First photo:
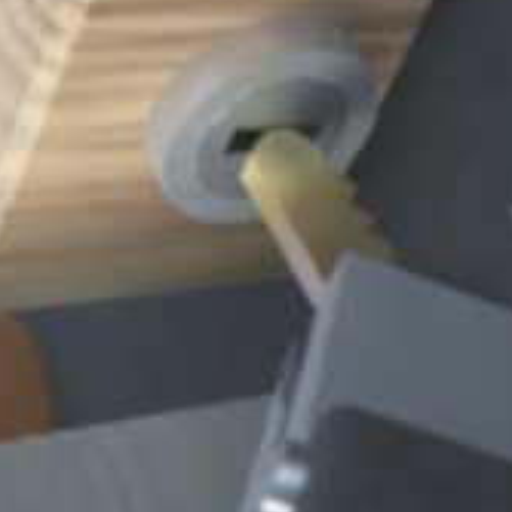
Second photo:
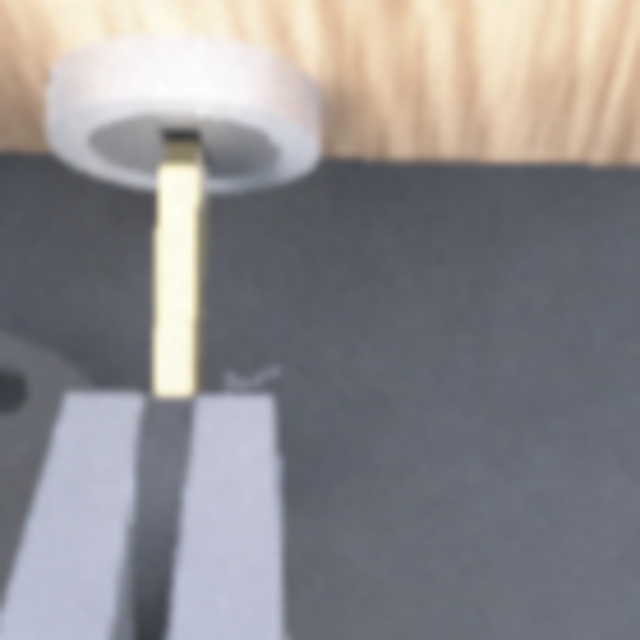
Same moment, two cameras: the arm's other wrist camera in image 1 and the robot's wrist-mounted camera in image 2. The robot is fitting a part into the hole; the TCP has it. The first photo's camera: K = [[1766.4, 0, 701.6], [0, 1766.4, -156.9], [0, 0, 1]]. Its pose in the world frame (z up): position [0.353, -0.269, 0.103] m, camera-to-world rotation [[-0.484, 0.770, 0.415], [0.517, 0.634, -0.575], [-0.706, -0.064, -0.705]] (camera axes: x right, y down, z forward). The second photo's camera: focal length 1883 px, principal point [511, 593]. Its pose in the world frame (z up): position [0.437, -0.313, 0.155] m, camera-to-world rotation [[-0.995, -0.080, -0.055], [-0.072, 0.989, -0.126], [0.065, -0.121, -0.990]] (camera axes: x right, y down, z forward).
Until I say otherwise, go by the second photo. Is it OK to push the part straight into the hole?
Yes. It's lined up and straight, so push it straight in.
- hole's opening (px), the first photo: [274, 138]
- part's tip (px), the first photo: [274, 139]
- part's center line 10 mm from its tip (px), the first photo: [321, 219]
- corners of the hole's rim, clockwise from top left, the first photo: [234, 127], [324, 122], [311, 148], [222, 154]
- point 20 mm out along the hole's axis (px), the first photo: [373, 304]
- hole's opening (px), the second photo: [185, 147]
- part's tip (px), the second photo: [185, 149]
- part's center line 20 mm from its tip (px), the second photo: [179, 409]
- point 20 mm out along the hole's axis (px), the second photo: [180, 407]
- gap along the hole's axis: 0.02 cm
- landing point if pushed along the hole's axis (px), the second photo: [185, 147]
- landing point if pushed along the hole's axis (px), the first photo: [273, 138]
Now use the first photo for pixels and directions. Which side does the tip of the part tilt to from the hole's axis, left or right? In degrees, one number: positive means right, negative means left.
0
